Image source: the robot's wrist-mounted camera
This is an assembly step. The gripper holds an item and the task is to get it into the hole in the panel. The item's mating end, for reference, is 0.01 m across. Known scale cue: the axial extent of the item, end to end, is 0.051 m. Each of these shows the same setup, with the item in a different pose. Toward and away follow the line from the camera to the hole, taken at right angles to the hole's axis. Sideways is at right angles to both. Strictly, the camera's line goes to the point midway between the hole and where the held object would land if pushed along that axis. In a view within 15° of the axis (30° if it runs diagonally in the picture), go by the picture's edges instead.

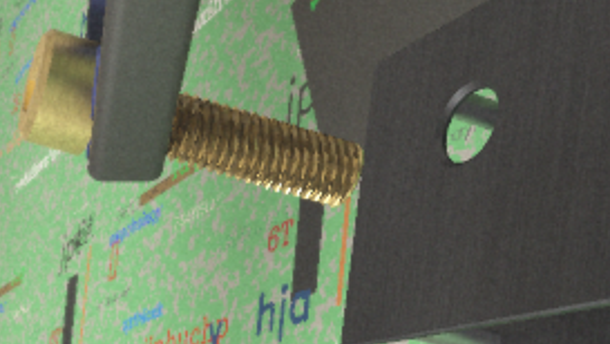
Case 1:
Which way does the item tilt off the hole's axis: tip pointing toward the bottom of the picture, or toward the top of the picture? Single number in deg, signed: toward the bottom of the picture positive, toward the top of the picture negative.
0
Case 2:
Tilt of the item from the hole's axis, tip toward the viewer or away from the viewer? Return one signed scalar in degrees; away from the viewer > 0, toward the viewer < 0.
-9
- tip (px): (347, 176)
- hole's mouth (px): (465, 123)
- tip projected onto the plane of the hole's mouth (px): (438, 201)

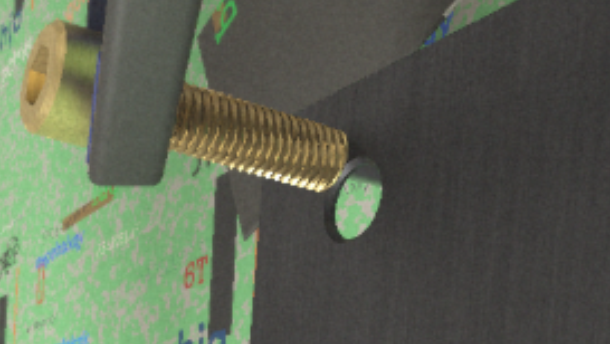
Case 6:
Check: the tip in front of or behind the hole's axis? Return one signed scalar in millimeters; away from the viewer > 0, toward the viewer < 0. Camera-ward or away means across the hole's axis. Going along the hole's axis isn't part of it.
8
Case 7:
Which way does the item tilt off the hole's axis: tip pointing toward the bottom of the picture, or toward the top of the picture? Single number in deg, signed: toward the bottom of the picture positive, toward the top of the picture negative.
2
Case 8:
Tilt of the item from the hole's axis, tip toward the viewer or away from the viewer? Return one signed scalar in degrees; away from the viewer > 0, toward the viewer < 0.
-3
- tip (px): (329, 161)
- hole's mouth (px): (351, 200)
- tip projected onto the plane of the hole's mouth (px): (333, 162)

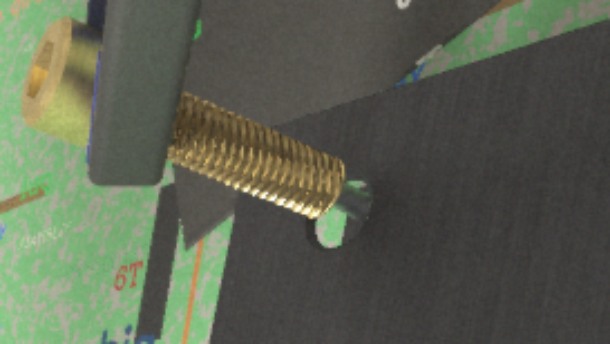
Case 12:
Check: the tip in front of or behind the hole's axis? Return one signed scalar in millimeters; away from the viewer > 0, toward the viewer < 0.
2
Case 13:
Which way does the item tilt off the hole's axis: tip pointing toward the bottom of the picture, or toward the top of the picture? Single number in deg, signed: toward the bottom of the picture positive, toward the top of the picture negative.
-4
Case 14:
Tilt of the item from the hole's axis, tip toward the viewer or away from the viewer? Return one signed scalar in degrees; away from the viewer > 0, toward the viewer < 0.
-11
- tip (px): (326, 189)
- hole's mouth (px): (337, 211)
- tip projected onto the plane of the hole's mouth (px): (338, 196)

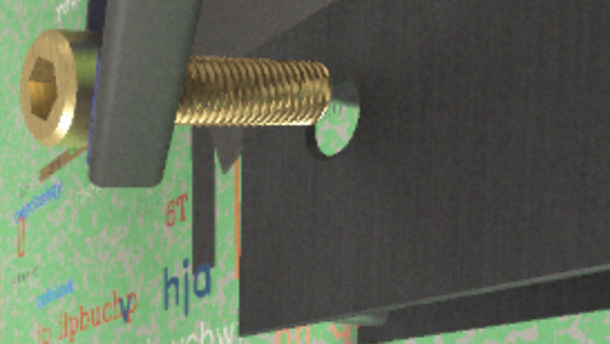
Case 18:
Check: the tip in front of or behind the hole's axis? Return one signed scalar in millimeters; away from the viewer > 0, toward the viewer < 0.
3
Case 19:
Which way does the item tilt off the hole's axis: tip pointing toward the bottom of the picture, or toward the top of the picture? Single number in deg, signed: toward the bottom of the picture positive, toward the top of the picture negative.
-7
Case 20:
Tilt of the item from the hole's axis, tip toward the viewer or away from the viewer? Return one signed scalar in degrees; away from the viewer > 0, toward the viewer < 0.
7
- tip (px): (312, 93)
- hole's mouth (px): (331, 118)
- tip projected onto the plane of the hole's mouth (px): (324, 96)

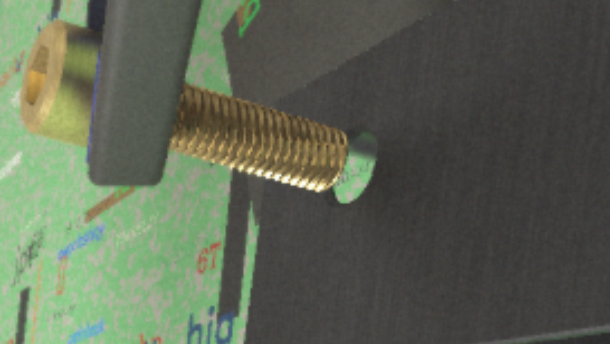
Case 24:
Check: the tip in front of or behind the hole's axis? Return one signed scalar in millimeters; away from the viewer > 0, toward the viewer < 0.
0
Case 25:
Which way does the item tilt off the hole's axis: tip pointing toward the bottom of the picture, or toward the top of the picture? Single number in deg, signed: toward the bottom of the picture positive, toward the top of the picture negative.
0
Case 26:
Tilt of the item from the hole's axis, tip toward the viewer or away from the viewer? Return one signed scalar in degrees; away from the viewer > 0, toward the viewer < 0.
0
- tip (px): (329, 161)
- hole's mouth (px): (348, 166)
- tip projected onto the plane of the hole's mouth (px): (348, 166)

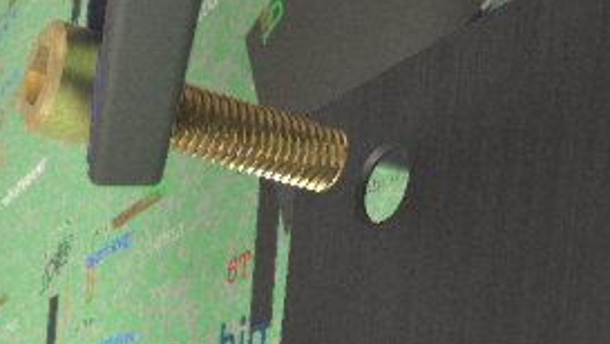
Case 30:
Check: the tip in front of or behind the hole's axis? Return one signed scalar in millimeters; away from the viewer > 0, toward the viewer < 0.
4
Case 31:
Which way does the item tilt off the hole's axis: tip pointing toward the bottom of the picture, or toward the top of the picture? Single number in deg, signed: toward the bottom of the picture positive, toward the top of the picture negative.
3
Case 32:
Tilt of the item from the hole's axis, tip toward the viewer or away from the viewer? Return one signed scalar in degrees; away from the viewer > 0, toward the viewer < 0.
1
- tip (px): (329, 161)
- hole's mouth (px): (380, 185)
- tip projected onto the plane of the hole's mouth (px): (369, 170)

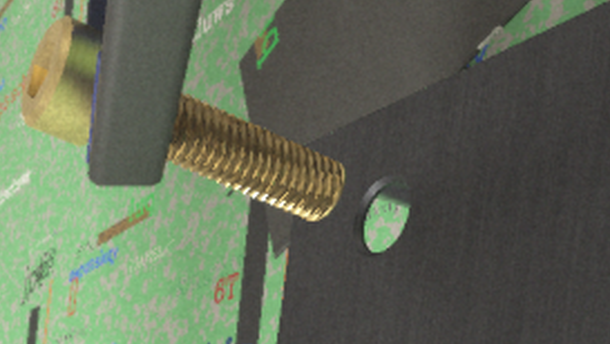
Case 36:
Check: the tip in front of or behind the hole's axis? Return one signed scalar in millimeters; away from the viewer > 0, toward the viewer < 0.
2
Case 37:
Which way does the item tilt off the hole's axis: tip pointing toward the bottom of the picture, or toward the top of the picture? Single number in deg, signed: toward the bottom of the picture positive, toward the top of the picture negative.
6
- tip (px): (326, 192)
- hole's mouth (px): (380, 216)
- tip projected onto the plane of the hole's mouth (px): (377, 207)

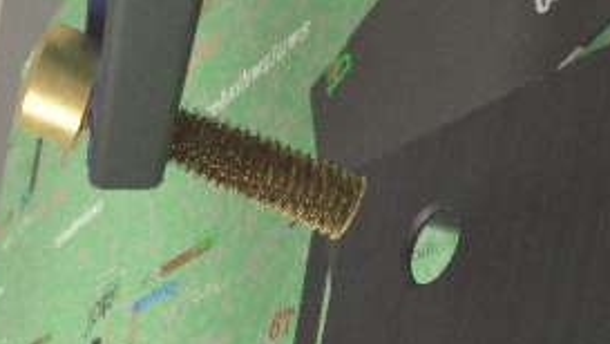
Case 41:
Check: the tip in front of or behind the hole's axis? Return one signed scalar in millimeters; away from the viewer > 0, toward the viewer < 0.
4
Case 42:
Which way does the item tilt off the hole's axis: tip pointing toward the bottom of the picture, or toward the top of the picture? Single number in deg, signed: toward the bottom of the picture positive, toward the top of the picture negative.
5
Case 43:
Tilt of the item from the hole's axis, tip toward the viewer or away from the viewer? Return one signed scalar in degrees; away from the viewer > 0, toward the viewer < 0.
-17
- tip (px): (351, 208)
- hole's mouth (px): (428, 244)
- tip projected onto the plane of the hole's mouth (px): (419, 230)
